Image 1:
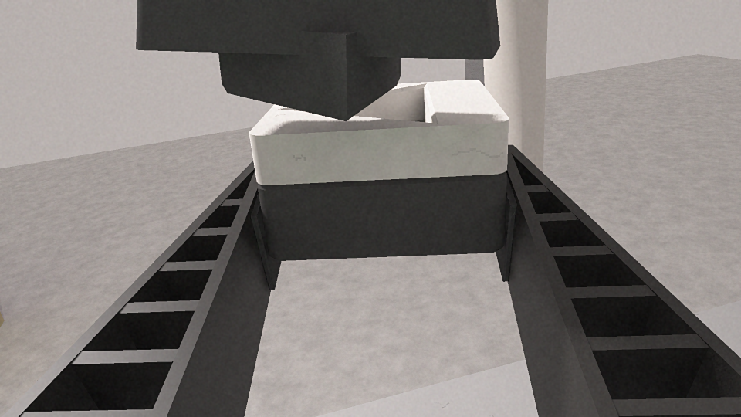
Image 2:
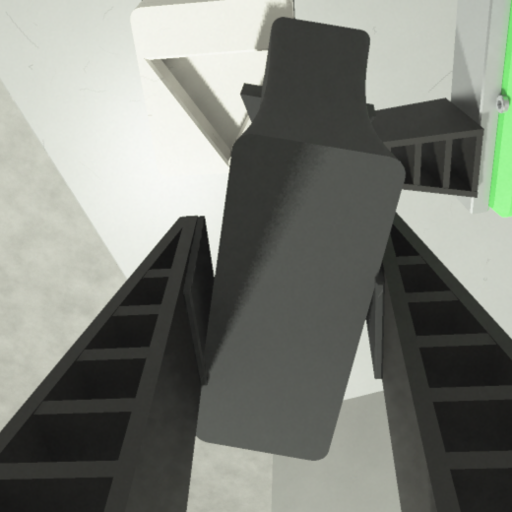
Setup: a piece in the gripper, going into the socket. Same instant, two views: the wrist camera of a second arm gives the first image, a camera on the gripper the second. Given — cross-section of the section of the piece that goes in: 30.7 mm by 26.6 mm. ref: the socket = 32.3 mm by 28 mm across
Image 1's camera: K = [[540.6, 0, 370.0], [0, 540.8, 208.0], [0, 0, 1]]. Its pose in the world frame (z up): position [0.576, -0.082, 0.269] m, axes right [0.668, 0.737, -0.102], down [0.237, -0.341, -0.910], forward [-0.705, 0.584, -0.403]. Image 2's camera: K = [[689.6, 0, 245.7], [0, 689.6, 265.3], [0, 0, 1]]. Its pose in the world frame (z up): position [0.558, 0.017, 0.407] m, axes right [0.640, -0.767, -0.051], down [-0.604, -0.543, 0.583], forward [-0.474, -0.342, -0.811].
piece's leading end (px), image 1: (323, 98)
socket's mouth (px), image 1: (379, 103)
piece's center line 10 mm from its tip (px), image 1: (321, 31)
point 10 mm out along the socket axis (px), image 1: (376, 50)
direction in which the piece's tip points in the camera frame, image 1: [0.00, 0.93, 0.37]
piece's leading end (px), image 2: (302, 127)
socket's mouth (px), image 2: (219, 93)
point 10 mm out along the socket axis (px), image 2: (215, 108)
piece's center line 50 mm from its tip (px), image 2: (294, 219)
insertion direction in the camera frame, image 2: [0.06, -0.55, 0.83]
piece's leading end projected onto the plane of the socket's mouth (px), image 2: (302, 118)
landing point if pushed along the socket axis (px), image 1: (327, 133)
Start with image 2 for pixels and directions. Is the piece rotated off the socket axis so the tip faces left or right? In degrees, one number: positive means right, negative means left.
2
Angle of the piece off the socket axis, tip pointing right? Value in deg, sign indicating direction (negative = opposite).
2
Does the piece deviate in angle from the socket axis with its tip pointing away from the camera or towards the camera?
away
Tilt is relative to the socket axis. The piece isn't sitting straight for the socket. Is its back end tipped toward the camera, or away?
Toward
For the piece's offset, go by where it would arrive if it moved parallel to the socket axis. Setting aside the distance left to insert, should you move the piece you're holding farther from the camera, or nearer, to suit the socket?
Nearer
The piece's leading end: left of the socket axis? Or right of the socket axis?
right
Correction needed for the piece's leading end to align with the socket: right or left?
left
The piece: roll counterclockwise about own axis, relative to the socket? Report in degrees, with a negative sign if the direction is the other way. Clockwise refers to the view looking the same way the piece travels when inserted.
-13
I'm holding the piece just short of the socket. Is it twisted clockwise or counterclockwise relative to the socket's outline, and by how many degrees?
Clockwise, 13 degrees.
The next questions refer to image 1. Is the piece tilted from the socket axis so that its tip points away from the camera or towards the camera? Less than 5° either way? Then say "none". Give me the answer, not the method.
none
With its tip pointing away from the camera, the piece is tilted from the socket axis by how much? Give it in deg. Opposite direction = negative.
-1
